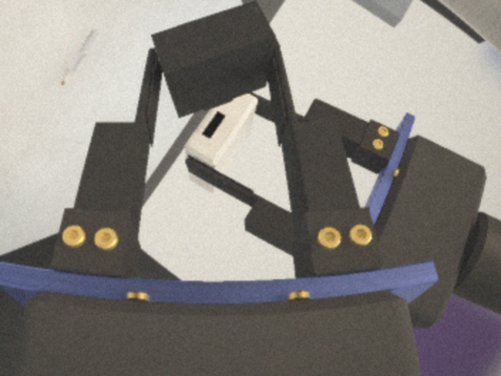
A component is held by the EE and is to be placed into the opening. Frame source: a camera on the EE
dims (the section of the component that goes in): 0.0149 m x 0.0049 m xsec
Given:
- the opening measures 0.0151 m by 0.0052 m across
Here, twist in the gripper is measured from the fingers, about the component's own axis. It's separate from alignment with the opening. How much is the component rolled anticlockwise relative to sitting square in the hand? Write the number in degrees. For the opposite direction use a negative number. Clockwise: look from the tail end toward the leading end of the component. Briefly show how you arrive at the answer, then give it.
Across its leading end, its midline runs from [203, 107] to [231, 97]
Square in the fingers, that would run from [202, 102] to [232, 101]
So it's rolled about 20° anticlockwise
Answer: 20
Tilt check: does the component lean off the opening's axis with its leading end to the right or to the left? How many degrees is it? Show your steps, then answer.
Leading end at [217, 102]
50 mm back along its center line: [213, 44]
If it were straight, that would be at [219, 35]
The difference has a component of 5.9 px to the left
At about 2.82 px/mm, that's 5.9 / 2.82 = 2.1 mm
Its tail end leans asin(2.1 / 50) = 2° that way, so its leading end points to the right
Answer: Right, 2°
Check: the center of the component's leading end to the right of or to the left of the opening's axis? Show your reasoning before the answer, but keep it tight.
Leading end at [217, 102], opening at [213, 124]
Gap along the axis ≈ 12.3 mm
Pushed straight in, it lands at [216, 113]
Its miss has a component of 2.5 px to the right
Scale that way ≈ 2.03 px/mm
Offset = 2.5 / 2.03 = 1.2 mm
Answer: Right
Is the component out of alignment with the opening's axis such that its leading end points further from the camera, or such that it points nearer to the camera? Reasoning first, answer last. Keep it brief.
If it were straight, the component would be seen about 28° from end-on
It's seen about 24° from end-on
Its tail end leans 28 - 24 = 4° nearer to the camera, so its leading end points further from the camera
Answer: Further
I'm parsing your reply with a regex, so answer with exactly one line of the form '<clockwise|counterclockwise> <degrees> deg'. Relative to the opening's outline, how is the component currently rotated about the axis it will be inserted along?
clockwise 37 deg
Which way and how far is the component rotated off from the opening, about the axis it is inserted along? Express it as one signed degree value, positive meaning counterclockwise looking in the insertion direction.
-37°
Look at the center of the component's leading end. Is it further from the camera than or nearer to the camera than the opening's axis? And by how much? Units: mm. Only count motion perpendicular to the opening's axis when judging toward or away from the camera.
Further, 6.0 mm
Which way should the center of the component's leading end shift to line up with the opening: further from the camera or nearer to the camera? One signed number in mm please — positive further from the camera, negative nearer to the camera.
-6.0
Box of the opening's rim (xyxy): [201, 110, 226, 139]
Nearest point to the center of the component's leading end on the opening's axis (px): [214, 113]
